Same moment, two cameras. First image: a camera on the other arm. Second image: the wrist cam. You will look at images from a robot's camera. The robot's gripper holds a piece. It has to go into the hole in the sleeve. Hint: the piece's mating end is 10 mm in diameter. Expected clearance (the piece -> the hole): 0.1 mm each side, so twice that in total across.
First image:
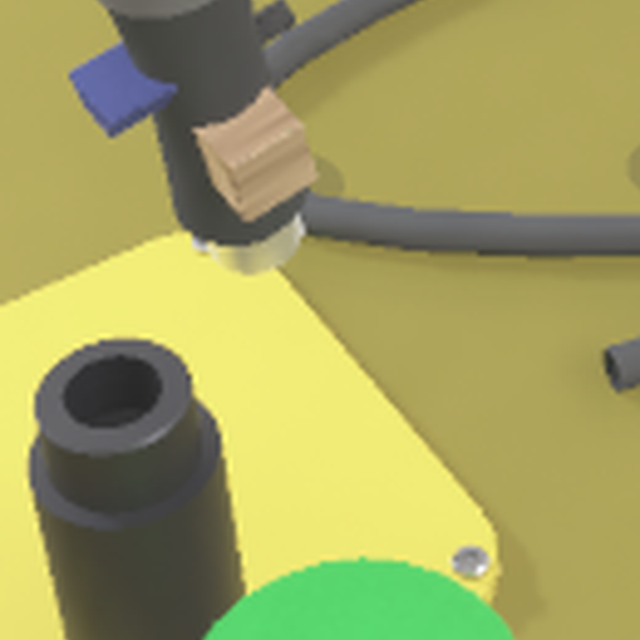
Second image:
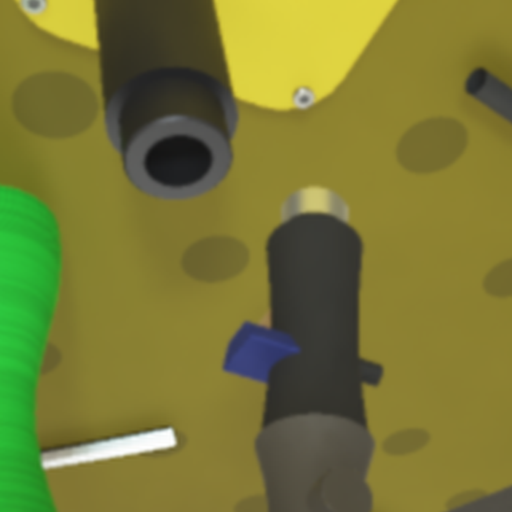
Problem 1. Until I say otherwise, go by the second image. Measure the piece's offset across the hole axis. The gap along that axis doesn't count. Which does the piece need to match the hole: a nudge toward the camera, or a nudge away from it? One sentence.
It needs a nudge toward the camera.
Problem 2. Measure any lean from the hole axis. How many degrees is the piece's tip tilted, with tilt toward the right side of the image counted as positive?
10°
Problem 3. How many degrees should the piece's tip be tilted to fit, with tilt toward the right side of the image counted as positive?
-10°
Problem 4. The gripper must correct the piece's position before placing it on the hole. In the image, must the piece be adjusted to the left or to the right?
To the left
